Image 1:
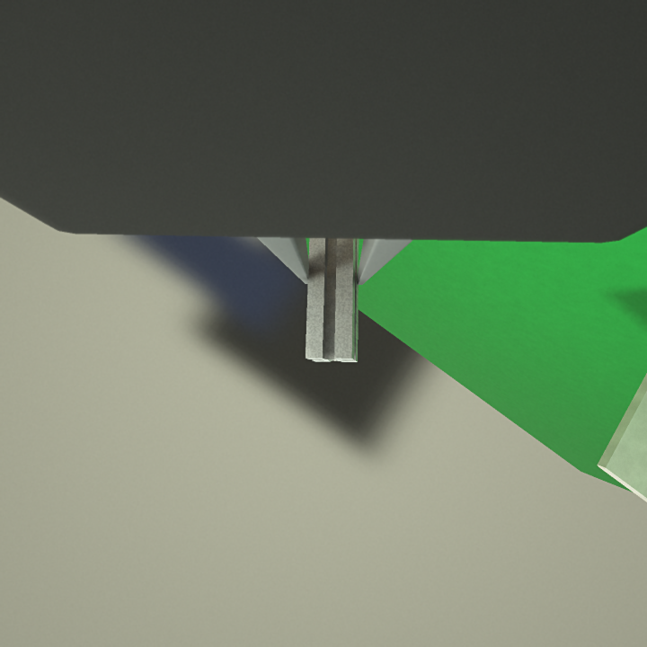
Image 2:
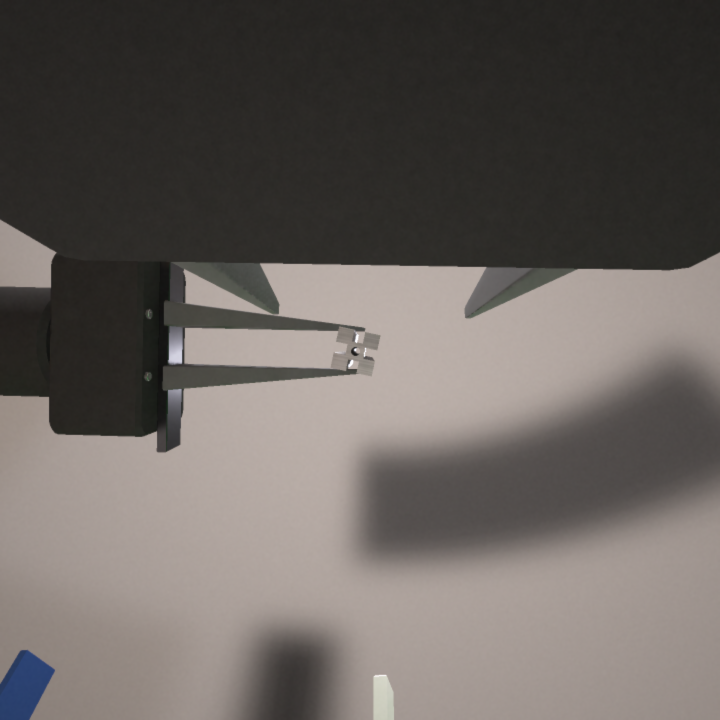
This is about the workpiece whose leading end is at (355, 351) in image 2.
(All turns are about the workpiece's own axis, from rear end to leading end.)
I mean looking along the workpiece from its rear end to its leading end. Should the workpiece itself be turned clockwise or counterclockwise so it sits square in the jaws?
clockwise
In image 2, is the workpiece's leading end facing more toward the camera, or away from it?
toward
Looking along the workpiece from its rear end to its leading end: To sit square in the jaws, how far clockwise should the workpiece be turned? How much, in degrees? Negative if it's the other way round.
11
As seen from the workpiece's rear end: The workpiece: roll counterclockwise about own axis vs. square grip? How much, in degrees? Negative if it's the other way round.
11
